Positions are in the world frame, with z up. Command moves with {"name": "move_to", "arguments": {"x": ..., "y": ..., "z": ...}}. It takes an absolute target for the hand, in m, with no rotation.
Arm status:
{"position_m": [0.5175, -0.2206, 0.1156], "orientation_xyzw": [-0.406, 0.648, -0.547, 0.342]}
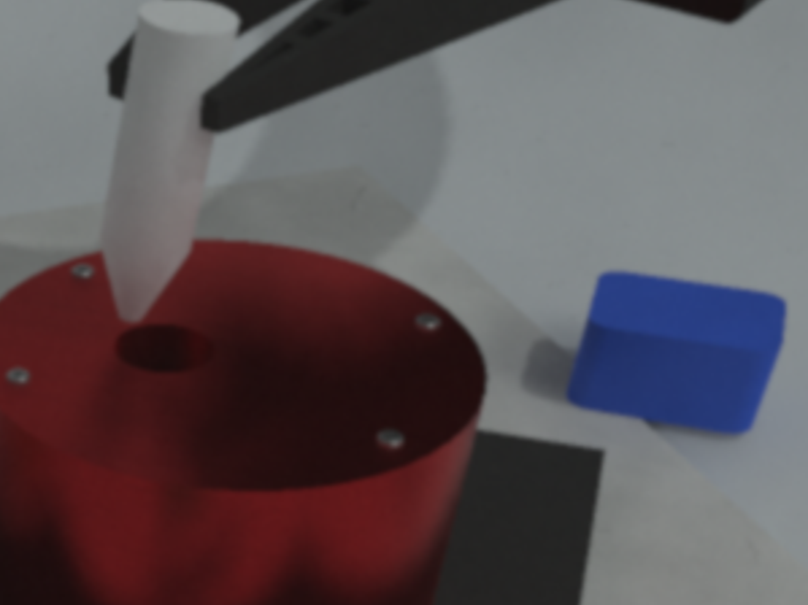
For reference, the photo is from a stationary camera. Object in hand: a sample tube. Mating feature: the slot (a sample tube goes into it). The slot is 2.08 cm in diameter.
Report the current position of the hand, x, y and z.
[0.5175, -0.2206, 0.1156]

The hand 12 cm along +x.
{"name": "move_to", "arguments": {"x": 0.6375, "y": -0.2206, "z": 0.1156}}

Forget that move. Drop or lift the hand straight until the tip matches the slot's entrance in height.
{"name": "move_to", "arguments": {"x": 0.5175, "y": -0.2206, "z": 0.1117}}
